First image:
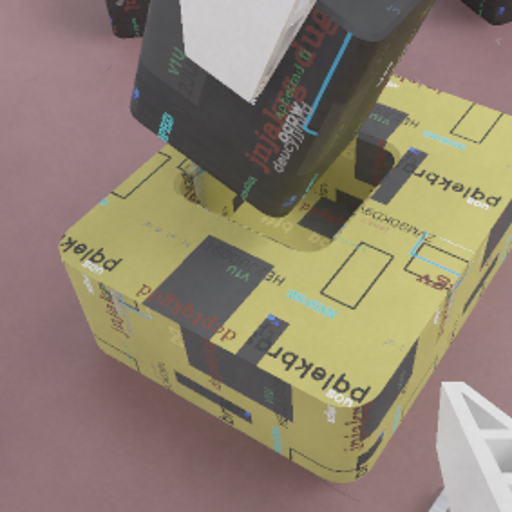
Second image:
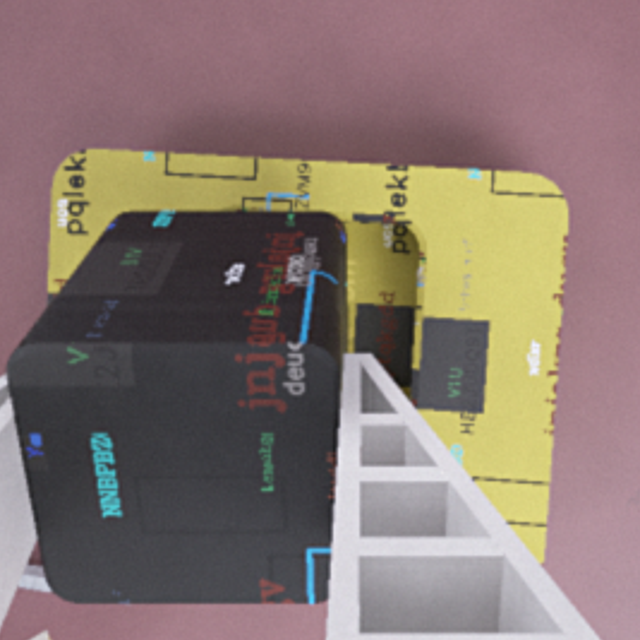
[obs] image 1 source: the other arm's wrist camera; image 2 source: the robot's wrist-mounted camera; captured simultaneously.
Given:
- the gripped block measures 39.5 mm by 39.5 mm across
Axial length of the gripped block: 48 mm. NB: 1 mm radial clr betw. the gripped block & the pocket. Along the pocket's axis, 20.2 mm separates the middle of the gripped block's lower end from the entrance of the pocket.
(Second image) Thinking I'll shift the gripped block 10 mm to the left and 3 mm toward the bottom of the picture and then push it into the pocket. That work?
No. That move goes the wrong way. Swing the gripped block's rear end 3.2° to the left and 21.7° toward the top of the picture, pivoting on its leading end. Roll it 2.9° clockwise, as seen from its rear end. Shift the gripped block 10 mm to the right and 3 mm toward the bottom of the picture. Then slide it straight in.
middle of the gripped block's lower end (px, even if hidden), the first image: (250, 120)
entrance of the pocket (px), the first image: (288, 169)
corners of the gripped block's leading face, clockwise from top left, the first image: (125, 112), (227, 31), (358, 128), (276, 222)
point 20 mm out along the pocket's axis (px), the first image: (285, 99)
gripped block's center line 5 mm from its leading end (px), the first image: (257, 104)
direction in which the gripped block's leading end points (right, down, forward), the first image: [-0.35, 0.45, 0.82]
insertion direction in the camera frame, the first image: [0.00, 0.60, 0.80]
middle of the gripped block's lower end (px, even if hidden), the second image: (234, 317)
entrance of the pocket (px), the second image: (308, 324)
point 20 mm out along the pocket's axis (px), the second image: (293, 334)
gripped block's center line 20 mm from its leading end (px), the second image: (216, 375)
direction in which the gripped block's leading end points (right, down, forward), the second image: [0.00, -0.42, 0.91]
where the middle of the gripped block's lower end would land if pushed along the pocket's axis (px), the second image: (255, 309)
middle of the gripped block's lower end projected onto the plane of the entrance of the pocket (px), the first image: (256, 190)
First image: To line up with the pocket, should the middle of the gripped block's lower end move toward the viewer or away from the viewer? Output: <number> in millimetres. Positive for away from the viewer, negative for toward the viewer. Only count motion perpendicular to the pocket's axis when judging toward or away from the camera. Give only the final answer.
7
